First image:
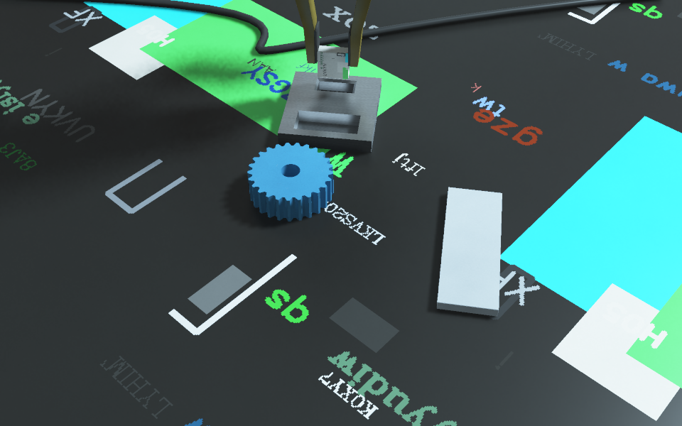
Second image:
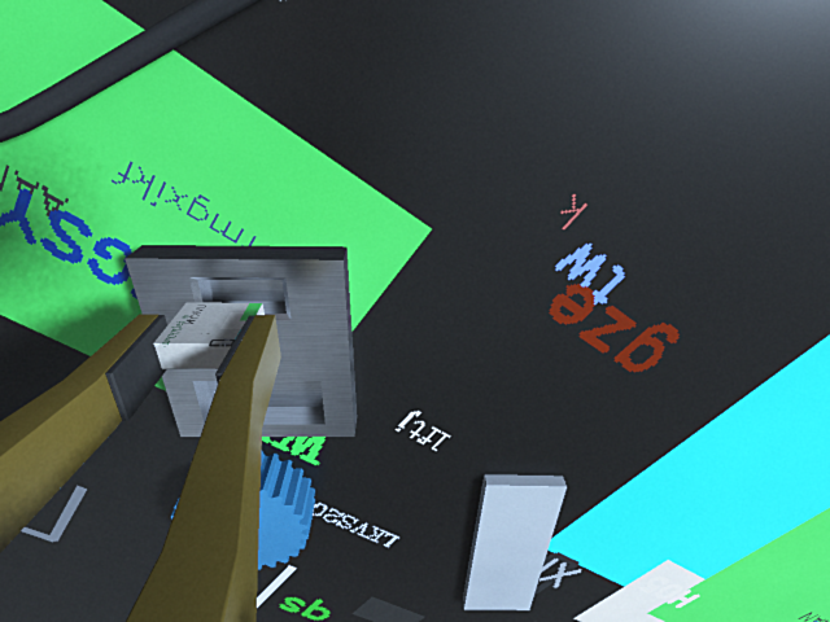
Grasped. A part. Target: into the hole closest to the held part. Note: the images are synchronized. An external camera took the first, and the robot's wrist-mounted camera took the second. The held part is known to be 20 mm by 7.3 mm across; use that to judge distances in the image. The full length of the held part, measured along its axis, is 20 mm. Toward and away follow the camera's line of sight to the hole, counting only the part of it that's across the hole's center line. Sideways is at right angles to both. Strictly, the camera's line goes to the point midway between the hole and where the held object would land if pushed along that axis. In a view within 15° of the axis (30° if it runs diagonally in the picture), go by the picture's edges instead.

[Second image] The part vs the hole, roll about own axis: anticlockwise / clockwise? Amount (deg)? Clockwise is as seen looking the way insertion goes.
0°
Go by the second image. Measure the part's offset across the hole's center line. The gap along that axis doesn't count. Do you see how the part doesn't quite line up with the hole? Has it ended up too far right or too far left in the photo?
It's ended up too far left.
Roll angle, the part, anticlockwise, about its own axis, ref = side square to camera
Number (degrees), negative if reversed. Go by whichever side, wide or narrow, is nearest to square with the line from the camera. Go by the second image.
35
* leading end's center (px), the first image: (333, 75)
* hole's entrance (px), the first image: (335, 85)
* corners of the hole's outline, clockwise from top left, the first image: (319, 79), (354, 82), (352, 91), (316, 88)
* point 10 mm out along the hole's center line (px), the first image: (335, 73)
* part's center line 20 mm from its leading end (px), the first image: (333, 49)
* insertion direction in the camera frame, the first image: [0.00, 0.70, 0.71]
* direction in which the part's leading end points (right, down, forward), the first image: [-0.01, 0.70, 0.71]
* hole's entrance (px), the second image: (241, 299)
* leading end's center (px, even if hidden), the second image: (227, 313)
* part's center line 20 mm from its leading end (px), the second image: (200, 357)
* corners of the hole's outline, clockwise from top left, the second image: (195, 282), (280, 282), (285, 316), (203, 315)
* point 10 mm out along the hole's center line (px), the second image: (230, 317)
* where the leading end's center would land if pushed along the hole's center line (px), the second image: (236, 299)
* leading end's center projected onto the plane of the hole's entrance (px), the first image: (333, 85)
